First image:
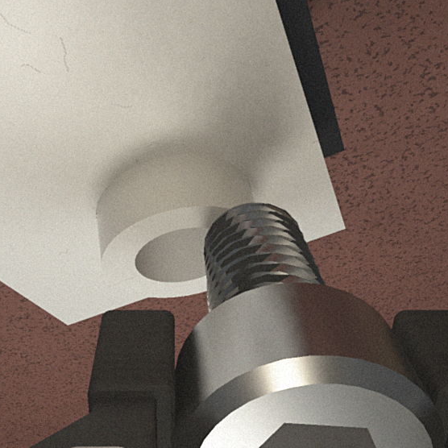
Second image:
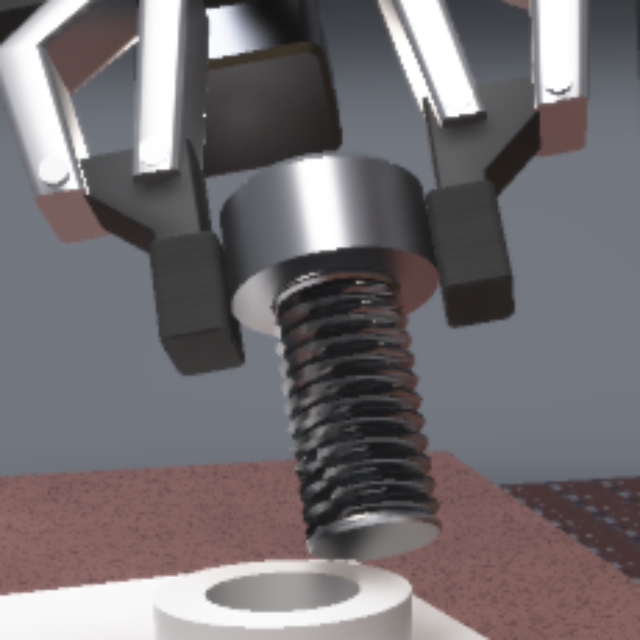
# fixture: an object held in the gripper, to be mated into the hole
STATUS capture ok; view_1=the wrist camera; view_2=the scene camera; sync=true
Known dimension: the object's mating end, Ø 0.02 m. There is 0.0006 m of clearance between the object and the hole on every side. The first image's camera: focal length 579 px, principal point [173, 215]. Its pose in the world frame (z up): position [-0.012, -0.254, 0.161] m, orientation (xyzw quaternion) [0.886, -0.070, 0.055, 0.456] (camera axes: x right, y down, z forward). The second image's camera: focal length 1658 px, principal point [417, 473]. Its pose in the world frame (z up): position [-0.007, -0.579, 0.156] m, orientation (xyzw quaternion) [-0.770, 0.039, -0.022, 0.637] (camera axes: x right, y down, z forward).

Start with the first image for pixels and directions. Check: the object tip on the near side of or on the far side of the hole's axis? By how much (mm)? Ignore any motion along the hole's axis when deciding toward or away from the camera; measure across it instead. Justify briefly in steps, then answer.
The first image: tip at [252, 245], hole at [184, 256]
The second image: tip at [375, 541], hole at [282, 591]
Let g be the gap along the axis, d the offset away from the first image's camera, and s the offset to the right in the first image
s ≈ 14.0 mm
In the first image it looks 0.5 mm out along the axis: 0.86 g + 0.52 d - 0.03 s = 0.5
In the second image it looks 6.4 mm out along the axis: 0.97 g - 0.25 d + 0.03 s = 6.4
Solving: g = 4.6 mm, d = -5.9 mm
Final answer: 5.9 mm to the near side
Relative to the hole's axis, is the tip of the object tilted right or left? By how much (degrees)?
3 degrees right
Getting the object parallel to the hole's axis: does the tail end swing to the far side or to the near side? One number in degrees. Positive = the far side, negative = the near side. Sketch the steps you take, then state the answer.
If it were straight, the object would be seen about 59° from end-on
It's seen about 29° from end-on
Its tail end leans 59 - 29 = 30° to the near side, so its tip points to the far side
Final answer: 30
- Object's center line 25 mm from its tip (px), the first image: [271, 320]
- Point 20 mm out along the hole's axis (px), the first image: [202, 344]
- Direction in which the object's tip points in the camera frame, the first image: [0.00, -0.43, 0.90]
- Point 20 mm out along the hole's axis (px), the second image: [278, 446]
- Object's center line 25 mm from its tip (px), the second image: [349, 378]
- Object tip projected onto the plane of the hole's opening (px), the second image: [376, 574]
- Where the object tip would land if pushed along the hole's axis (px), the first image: [246, 226]
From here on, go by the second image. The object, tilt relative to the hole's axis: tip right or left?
Right
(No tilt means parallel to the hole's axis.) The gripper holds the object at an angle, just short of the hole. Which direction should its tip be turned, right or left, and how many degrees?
Left, 7 degrees
